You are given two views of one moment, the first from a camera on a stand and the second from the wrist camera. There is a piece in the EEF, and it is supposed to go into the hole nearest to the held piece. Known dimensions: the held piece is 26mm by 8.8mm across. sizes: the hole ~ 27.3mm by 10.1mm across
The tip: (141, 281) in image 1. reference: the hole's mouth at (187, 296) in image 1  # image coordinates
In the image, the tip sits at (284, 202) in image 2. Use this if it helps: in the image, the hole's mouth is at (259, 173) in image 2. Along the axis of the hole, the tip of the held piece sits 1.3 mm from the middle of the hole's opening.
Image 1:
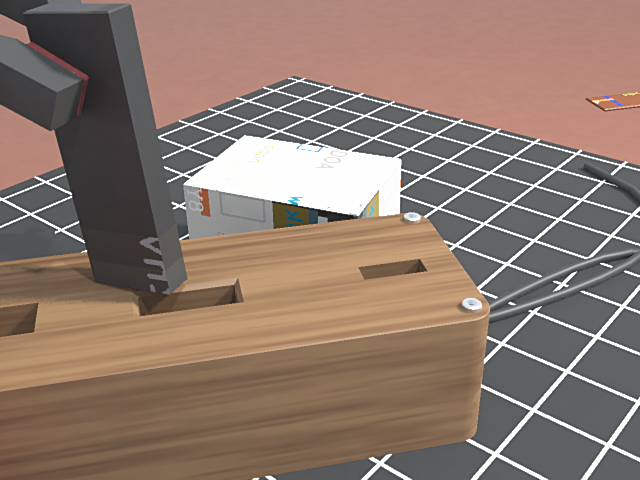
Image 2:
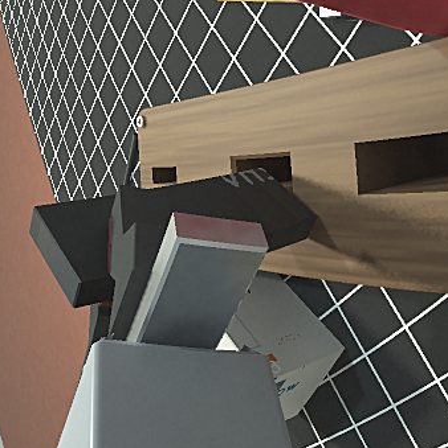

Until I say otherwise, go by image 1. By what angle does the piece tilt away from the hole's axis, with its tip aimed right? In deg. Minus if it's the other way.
4

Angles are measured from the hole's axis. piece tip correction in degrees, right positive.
-4

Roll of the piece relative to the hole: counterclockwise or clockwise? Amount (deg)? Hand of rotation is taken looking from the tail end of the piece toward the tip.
Clockwise, 36°

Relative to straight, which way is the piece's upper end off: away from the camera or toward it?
Its upper end is off away from the camera.

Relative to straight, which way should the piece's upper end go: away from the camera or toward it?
Its upper end should go toward the camera.

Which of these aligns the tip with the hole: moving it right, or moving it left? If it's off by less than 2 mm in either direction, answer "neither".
Right

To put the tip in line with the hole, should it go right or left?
Right

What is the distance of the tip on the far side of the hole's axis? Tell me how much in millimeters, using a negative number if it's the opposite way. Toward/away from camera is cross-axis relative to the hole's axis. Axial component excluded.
9

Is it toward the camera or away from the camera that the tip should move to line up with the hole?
Toward
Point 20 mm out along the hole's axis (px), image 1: (180, 234)
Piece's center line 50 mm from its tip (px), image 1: (101, 114)
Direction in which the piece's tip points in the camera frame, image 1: [0.10, 0.88, 0.47]
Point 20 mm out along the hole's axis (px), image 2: (210, 179)
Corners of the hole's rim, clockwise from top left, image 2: (232, 159), (287, 156), (289, 188), (234, 188)
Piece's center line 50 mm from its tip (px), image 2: (150, 236)
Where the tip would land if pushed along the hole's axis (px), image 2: (287, 201)
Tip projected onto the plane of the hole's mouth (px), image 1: (141, 285)
